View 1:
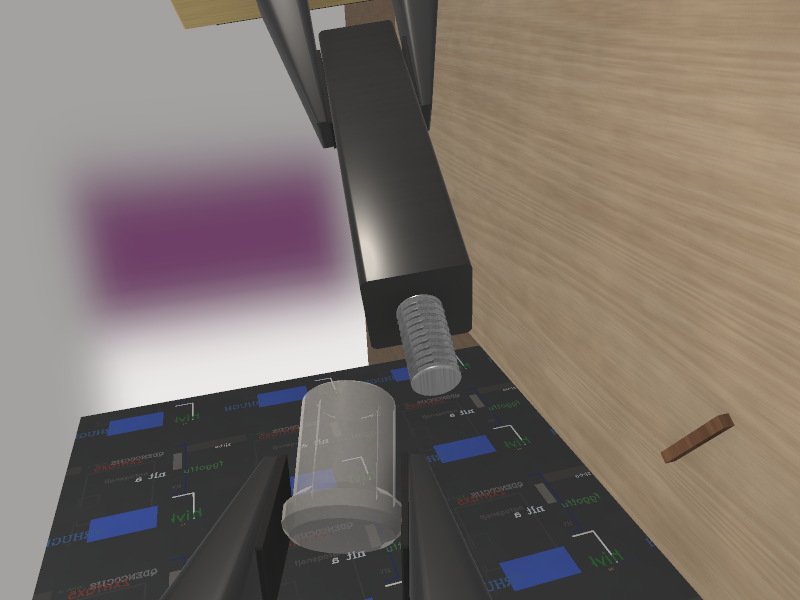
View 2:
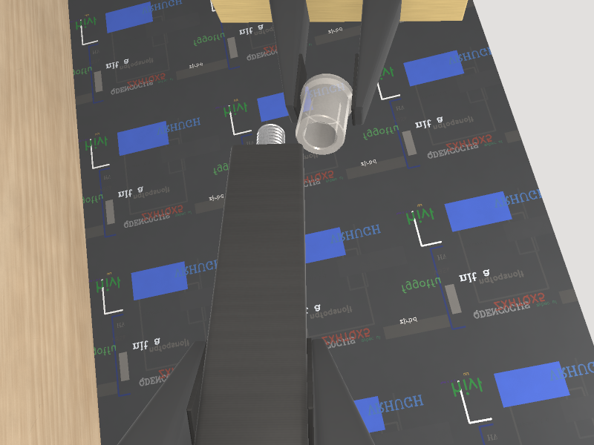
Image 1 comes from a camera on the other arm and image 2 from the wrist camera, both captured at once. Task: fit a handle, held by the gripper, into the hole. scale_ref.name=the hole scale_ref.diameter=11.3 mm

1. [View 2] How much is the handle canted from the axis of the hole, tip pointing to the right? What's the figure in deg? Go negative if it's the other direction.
-9.2
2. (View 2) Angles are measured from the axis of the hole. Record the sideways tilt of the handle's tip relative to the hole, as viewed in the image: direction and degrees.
Left, 9.2°
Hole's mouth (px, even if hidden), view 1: [348, 403]
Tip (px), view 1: [436, 382]
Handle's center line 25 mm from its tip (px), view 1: [413, 284]
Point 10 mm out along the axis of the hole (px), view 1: [351, 358]
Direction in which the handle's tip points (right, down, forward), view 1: [0.16, 0.75, -0.64]
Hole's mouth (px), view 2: [319, 136]
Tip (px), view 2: [271, 134]
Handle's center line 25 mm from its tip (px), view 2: [268, 185]
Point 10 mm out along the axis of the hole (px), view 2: [316, 154]
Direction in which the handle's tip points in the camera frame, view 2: [0.00, -0.76, 0.65]
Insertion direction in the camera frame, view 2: [0.16, -0.74, 0.66]
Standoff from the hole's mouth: 2.8 mm
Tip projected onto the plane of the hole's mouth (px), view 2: [272, 129]
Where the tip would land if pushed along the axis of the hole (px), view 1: [437, 395]
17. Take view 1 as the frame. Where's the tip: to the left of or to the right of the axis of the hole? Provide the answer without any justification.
Right
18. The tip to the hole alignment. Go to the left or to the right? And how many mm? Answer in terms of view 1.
Left, 16.6 mm
